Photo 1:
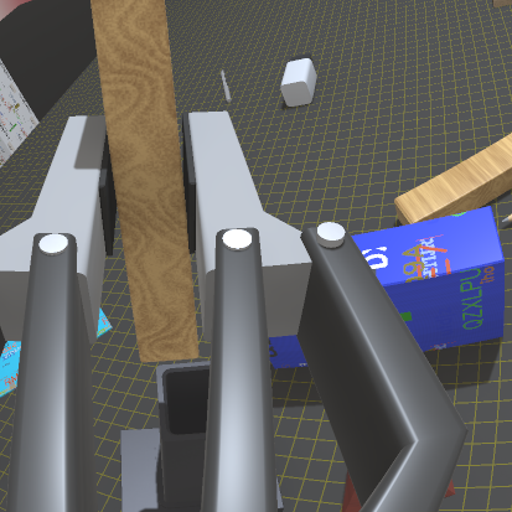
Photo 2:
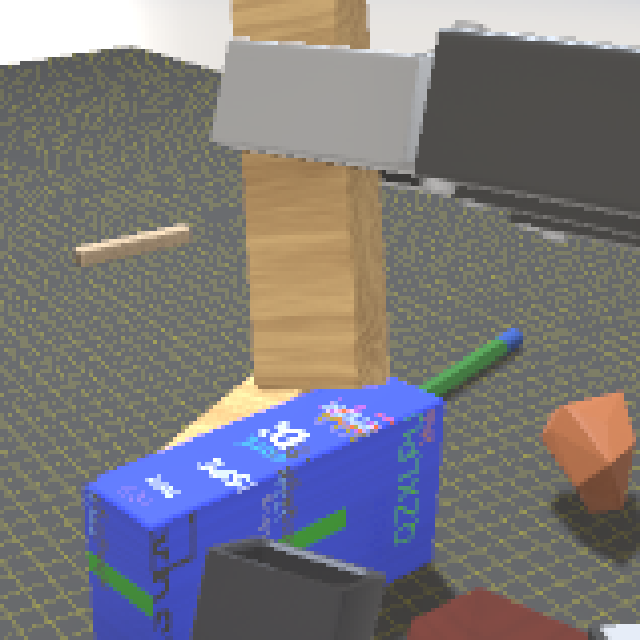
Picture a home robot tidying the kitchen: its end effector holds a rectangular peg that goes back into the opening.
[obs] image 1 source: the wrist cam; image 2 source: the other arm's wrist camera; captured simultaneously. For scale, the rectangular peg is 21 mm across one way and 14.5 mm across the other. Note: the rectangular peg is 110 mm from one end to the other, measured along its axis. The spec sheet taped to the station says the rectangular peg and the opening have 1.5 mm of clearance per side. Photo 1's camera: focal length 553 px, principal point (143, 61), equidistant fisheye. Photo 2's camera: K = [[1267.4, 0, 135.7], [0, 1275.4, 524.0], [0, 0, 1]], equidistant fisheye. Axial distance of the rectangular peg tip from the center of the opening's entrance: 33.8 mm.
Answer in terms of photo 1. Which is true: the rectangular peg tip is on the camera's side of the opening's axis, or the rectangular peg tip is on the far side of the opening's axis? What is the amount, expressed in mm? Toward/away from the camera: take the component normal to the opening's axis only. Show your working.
Photo 1: tip at (169, 338), opening at (195, 399)
Photo 2: tip at (322, 387), opening at (298, 561)
Let g be the gap along the axis, d the offset away from photo 1's camera, and s the offset to the right in photo 1
s ≈ -7.4 mm
In photo 1 it looks 16.3 mm out along the axis: 0.53 g + 0.84 d + 0.03 s = 16.3
In photo 2 it looks 31.3 mm out along the axis: 0.98 g + 0.11 d + 0.2 s = 31.3
Solving: g = 33.6 mm, d = -1.5 mm
So: 1.5 mm to the camera's side
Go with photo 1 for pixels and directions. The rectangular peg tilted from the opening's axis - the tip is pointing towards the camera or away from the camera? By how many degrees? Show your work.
Tip at (169, 338)
50 mm back along its center line: (149, 162)
If it were straight, that would be at (165, 186)
The difference has a component of 29.1 px away from the camera
At about 2.6 px/mm, that's 29.1 / 2.6 = 11.2 mm
Its back end leans asin(11.2 / 50) = 13° that way, so its tip points towards the camera
So: 13 degrees towards
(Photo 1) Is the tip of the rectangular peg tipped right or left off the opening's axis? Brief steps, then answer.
Tip at (169, 338)
50 mm back along its center line: (149, 162)
If it were straight, that would be at (165, 186)
The difference has a component of 18.3 px left
At about 4.63 px/mm, that's 18.3 / 4.63 = 4.0 mm
Its back end leans asin(4.0 / 50) = 5° that way, so its tip points right
So: right
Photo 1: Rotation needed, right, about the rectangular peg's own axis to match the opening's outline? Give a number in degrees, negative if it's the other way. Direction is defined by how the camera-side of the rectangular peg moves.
3
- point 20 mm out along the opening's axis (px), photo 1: (197, 362)
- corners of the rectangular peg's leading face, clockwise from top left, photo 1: (146, 319), (192, 315), (195, 359), (144, 362)
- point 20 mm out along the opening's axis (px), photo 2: (319, 459)
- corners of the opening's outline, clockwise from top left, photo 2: (223, 550), (264, 540), (372, 573), (337, 585)
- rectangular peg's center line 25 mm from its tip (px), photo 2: (315, 248)
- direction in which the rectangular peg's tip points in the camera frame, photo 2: [0.06, 0.99, 0.15]
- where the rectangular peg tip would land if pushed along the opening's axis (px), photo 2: (286, 568)
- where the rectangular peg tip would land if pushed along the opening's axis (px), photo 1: (171, 404)
